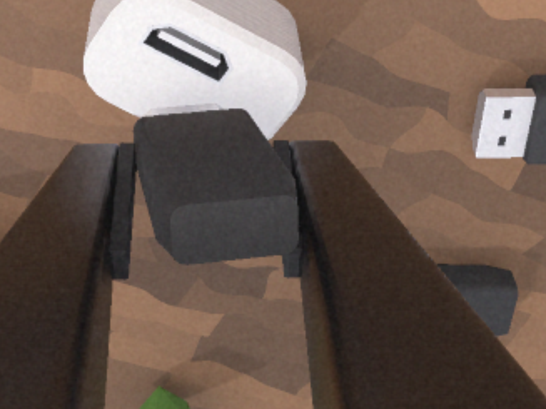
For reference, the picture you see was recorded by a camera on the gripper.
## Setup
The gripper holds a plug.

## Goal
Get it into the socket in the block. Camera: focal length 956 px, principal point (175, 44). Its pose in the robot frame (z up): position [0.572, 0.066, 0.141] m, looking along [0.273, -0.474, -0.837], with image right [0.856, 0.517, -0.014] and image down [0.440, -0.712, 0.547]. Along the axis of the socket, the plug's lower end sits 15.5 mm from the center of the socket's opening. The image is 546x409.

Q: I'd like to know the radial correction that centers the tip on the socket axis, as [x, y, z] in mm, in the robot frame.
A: [-0.3, 2.1, 0.0]
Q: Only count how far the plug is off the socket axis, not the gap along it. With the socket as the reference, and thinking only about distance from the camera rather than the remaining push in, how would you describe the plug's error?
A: Further from the camera than the target
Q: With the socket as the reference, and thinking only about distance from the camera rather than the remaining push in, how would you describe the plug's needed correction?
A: Closer to the camera
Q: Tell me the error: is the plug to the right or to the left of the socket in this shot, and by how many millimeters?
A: To the left, 0.8 millimeters
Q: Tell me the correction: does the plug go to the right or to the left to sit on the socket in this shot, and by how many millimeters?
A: To the right, 0.8 millimeters
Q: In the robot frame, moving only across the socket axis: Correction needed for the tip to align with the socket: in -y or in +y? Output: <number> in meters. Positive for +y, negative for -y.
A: 0.0021
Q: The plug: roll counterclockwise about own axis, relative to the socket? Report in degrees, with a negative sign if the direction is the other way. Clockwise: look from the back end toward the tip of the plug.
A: 33
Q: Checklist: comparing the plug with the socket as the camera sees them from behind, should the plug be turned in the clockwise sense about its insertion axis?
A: Yes
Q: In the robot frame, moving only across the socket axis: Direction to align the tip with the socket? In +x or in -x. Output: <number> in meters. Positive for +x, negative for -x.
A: -0.0003
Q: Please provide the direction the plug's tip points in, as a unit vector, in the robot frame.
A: [0.05, -0.37, -0.93]
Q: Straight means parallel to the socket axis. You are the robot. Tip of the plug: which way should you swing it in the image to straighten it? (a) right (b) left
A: a
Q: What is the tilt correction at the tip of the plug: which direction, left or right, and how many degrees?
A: Right, 8°
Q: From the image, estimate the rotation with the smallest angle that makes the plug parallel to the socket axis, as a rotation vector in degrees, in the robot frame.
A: [21, 3, 0]
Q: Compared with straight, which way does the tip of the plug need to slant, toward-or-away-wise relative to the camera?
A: Toward the camera
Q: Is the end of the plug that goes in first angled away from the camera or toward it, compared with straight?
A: away
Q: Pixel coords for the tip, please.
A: (183, 119)
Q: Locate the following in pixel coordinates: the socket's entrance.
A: (189, 51)
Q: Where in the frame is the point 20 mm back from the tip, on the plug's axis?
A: (205, 166)
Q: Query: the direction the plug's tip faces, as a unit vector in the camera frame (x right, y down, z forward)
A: [-0.13, -0.23, 0.97]
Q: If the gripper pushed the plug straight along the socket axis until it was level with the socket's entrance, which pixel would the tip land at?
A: (184, 61)
